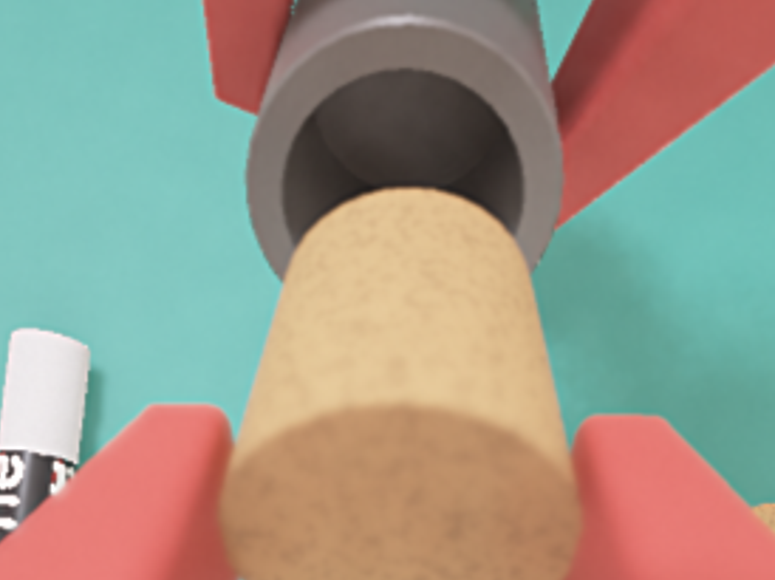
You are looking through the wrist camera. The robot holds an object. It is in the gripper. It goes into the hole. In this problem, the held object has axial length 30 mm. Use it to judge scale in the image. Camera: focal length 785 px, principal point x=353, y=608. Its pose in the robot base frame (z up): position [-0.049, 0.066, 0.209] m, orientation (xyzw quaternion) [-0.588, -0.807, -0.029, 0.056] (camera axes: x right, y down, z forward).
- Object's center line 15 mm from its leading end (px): x=401, y=416
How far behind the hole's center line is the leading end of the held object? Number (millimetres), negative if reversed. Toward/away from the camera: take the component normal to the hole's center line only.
2
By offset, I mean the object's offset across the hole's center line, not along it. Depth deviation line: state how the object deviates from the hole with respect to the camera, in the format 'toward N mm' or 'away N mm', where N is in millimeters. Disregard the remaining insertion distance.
away 2 mm
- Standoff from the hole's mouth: 18 mm
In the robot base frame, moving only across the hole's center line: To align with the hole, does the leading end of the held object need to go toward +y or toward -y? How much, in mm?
2 mm -y
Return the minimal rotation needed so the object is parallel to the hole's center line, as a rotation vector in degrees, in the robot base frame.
[0, 0, -1]
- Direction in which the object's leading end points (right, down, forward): [0.06, -0.81, 0.58]
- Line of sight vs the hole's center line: 27°
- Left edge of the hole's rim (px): x=281, y=199
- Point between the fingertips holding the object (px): x=399, y=472
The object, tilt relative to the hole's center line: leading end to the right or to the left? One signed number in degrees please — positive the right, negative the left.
-1
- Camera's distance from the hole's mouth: 9.7 cm
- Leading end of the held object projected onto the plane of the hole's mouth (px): x=411, y=220
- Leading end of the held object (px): x=405, y=314
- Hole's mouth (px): x=401, y=206
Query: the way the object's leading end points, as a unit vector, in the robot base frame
[-0.82, -0.13, -0.56]
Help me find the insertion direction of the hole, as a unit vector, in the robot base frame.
[-0.83, -0.11, -0.55]
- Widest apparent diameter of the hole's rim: 246 px
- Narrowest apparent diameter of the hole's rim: 241 px
